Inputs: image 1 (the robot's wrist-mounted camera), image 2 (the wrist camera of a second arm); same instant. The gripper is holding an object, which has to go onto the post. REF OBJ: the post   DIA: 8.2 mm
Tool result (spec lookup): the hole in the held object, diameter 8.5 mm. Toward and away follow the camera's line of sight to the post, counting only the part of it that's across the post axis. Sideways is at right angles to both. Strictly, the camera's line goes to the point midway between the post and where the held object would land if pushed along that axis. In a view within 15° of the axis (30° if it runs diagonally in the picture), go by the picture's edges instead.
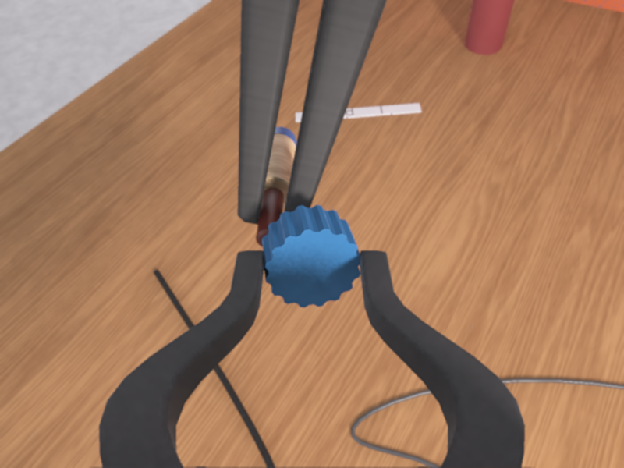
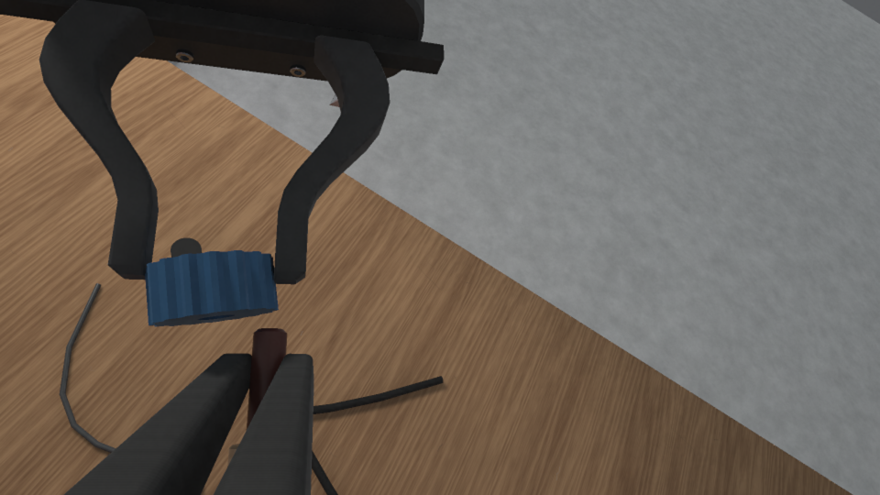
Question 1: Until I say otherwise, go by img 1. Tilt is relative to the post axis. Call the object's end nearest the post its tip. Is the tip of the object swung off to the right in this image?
No.
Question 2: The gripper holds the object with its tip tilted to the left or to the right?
The tip is tilted to the left.
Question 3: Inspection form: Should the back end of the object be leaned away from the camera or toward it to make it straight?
The back end should be leaned 5.5° away from the camera.
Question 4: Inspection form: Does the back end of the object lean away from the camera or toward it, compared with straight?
The back end leans 5.5° toward the camera.
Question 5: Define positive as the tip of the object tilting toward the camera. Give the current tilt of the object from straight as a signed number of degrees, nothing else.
-5.5
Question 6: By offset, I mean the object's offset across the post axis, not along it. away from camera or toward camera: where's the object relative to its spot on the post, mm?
toward camera, 1.8 mm
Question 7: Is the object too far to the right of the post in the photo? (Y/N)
Y
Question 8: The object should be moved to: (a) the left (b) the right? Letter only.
a
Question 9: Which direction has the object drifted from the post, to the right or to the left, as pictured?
It has drifted to the right.
